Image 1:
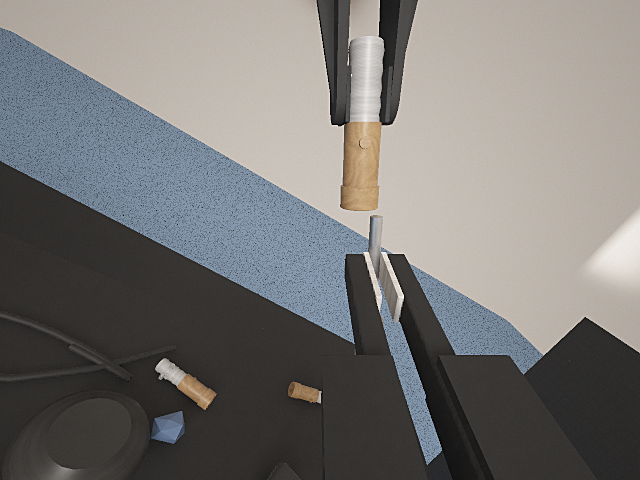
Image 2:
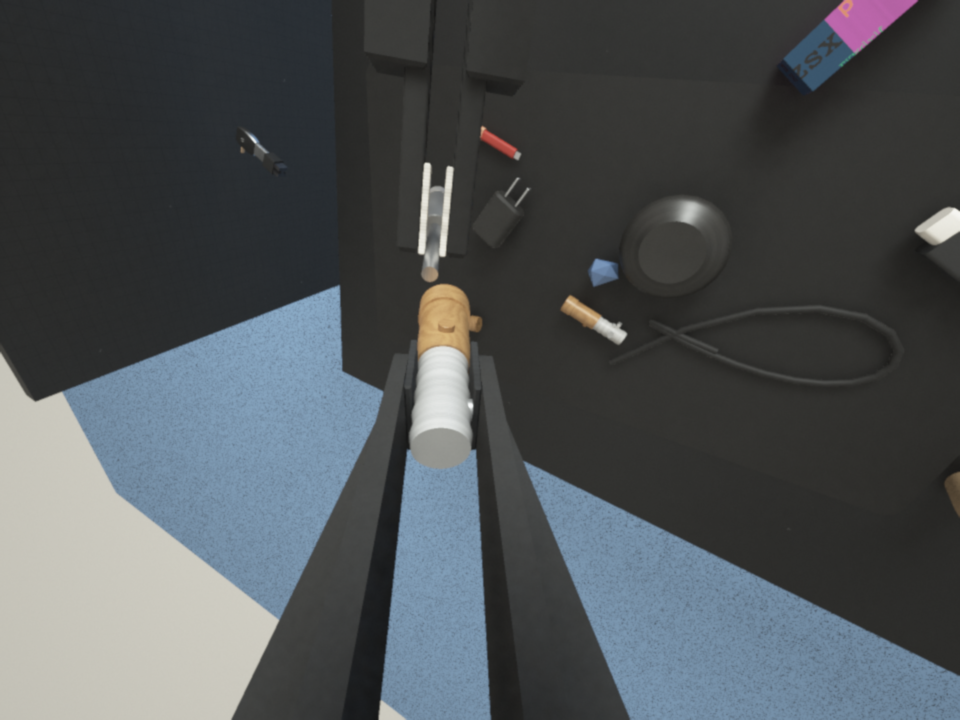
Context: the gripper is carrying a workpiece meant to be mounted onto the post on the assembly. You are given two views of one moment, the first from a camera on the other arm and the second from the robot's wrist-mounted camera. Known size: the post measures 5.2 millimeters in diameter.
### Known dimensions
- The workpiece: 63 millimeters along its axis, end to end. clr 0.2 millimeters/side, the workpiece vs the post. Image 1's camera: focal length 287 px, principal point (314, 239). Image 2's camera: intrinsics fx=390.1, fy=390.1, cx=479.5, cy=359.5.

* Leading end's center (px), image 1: (358, 207)
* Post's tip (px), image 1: (376, 216)
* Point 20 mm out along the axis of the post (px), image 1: (380, 165)
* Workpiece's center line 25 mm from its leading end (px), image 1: (361, 147)
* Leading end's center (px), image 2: (444, 306)
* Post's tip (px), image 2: (429, 274)
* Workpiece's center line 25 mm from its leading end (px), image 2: (443, 347)
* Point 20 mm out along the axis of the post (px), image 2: (426, 302)
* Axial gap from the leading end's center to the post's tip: 1.8 mm
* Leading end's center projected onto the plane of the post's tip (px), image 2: (444, 304)
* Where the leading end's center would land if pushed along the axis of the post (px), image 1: (358, 211)

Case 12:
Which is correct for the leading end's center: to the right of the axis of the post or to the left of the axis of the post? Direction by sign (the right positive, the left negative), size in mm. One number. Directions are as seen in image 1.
-7.6

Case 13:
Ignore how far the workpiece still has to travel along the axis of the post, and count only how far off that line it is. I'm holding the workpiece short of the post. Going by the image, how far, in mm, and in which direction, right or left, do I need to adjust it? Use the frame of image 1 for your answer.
7.6 mm, right

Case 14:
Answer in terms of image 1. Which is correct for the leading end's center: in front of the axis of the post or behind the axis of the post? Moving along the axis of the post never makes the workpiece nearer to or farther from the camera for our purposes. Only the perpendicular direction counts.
Behind

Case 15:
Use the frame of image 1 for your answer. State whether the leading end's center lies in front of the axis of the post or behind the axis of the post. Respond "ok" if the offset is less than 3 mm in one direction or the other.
Behind
